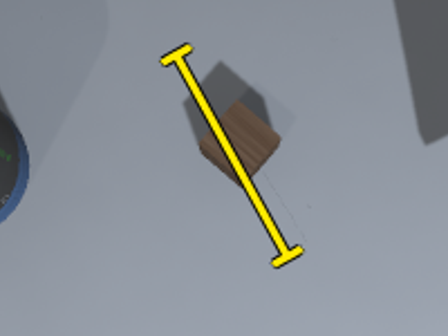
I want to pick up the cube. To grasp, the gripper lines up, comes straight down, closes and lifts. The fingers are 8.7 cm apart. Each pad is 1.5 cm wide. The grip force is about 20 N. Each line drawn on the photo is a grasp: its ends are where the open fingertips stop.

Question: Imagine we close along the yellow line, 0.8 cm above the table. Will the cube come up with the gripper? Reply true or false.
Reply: true
